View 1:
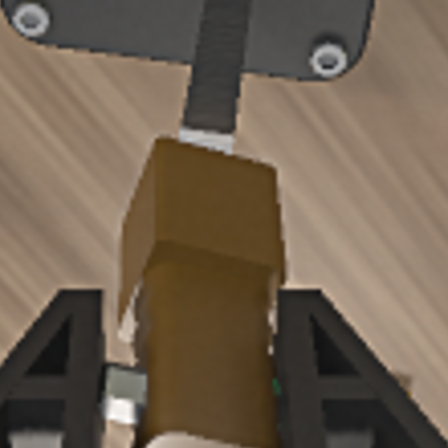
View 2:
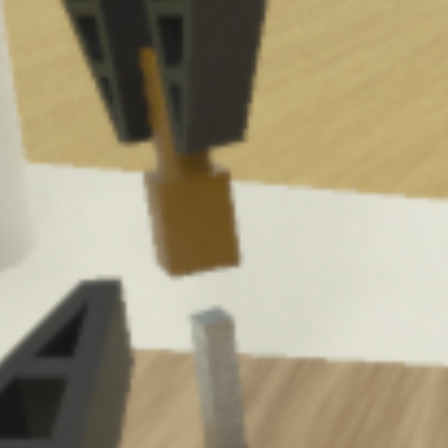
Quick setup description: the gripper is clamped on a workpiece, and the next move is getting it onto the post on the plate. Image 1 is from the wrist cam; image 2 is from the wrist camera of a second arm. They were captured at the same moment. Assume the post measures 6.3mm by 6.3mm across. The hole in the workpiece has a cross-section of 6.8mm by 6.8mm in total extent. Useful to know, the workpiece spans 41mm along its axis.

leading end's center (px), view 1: (197, 198)
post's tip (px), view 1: (204, 154)
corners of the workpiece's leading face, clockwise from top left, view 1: (157, 132), (279, 165), (235, 260), (119, 230)
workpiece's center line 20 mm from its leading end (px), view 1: (201, 318)
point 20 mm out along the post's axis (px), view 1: (188, 256)
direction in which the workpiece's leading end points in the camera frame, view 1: [0.00, -0.64, 0.77]
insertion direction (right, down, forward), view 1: [0.11, -0.61, 0.79]
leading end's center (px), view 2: (198, 264)
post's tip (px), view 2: (211, 315)
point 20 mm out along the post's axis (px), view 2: (200, 218)
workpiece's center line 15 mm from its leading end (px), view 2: (187, 187)
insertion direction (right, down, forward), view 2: [0.06, 0.92, 0.38]
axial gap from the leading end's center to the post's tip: 11.1 mm
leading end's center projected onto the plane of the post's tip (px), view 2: (204, 317)
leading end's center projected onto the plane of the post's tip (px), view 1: (206, 144)

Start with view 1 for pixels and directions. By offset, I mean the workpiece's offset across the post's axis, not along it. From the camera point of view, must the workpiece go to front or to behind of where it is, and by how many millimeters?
To behind, 1.4 mm

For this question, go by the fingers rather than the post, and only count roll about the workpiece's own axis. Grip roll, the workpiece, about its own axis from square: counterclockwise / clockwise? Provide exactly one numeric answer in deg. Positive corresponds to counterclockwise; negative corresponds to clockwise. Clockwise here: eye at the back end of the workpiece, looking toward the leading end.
-18.0

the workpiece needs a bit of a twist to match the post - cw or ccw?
ccw

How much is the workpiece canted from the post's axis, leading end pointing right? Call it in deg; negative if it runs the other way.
-6.5

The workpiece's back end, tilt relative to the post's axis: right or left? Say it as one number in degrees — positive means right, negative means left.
6.5

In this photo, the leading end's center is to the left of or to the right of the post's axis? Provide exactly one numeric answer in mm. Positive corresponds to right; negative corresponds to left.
0.1

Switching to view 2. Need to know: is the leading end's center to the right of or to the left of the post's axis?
left

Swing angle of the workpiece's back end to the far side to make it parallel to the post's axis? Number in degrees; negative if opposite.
-6.5

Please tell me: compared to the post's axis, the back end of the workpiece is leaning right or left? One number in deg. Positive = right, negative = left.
-1.4

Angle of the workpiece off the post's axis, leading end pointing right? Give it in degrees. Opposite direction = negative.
1.4
